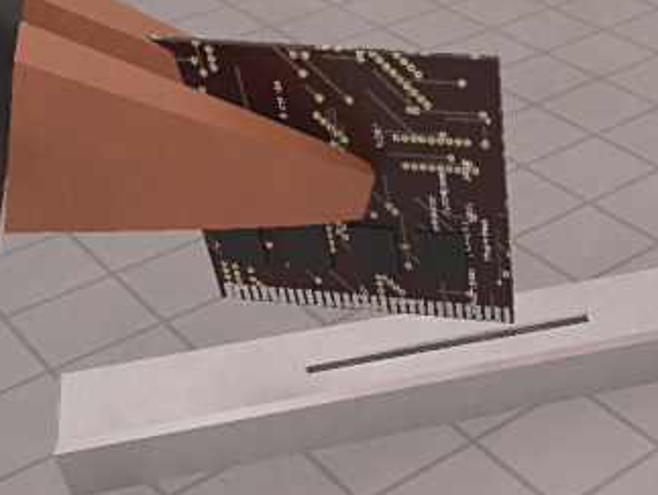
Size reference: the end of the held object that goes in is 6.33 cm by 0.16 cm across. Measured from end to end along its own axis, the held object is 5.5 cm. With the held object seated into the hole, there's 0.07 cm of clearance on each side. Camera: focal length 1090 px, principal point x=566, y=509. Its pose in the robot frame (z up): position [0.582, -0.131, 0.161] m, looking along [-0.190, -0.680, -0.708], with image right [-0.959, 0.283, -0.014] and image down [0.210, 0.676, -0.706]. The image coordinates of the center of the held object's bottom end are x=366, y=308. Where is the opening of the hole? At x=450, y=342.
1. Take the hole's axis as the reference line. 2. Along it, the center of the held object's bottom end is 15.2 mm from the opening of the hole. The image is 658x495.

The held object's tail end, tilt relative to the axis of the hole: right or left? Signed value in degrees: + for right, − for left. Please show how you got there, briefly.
Bottom at x=366, y=308
50 mm back along its center line: x=324, y=76
If it were straight, that would be at x=325, y=72
The difference has a component of 1.9 px left
At about 5.74 px/mm, that's 1.9 / 5.74 = 0.3 mm
Its tail end leans asin(0.3 / 50) = 0° that way
Answer: 0
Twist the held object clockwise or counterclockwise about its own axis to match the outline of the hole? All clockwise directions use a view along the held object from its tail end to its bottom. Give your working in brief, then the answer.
Across its bottom, its midline runs from x=228, y=296 to x=509, y=321
Matched to the hole, that would run from x=218, y=336 to x=507, y=282
So it's rolled about 26° clockwise
Answer: Counterclockwise
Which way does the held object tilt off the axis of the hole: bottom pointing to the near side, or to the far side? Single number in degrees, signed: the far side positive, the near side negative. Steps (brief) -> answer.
Bottom at x=366, y=308
50 mm back along its center line: x=324, y=76
If it were straight, that would be at x=325, y=72
The difference has a component of 4.0 px to the near side
At about 2.37 px/mm, that's 4.0 / 2.37 = 1.7 mm
Its tail end leans asin(1.7 / 50) = 2° that way, so its bottom points to the far side
Answer: 2
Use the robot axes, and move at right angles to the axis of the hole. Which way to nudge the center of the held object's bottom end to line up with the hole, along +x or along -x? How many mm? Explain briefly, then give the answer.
Move right ≈ 17.0 mm, along [-0.99, 0.10, 0.00]
Move to the far side ≈ 5.8 mm, along [-0.10, -0.99, 0.00]
x: 17.0 × -0.99 + 5.8 × -0.1 = -17.4 mm
Answer: -x, 17.4 mm
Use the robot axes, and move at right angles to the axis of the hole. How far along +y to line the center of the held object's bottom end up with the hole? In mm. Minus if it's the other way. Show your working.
Move right ≈ 17.0 mm, along [-0.99, 0.10, 0.00]
Move to the far side ≈ 5.8 mm, along [-0.10, -0.99, 0.00]
y: 17.0 × 0.1 + 5.8 × -0.99 = -4.0 mm
Answer: -4.0
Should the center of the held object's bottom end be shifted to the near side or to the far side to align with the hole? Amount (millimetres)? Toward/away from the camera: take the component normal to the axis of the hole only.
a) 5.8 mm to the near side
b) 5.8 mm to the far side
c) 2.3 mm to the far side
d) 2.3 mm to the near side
b
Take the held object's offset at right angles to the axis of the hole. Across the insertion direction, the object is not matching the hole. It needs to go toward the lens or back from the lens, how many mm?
Back from the lens, 5.8 mm.
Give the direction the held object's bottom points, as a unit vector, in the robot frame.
[-0.01, -0.03, -1.00]
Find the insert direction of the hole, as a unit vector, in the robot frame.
[0.00, 0.00, -1.00]
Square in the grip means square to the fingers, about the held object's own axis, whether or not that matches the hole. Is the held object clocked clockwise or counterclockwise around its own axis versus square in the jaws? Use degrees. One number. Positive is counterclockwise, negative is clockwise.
-26
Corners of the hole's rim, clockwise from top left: x=306, y=364, x=586, y=313, x=589, y=320, x=307, y=372
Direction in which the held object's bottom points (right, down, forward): [0.01, 0.68, 0.73]
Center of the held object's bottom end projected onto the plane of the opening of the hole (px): x=376, y=366
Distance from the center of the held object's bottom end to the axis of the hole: 18.0 mm
